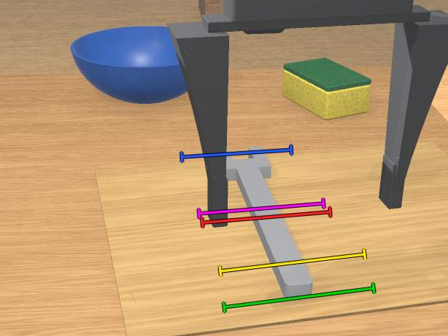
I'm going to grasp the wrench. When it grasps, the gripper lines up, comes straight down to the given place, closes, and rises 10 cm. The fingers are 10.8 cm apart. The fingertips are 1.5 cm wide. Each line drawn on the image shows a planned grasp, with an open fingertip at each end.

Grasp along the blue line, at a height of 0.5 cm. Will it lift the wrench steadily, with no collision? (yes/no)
no
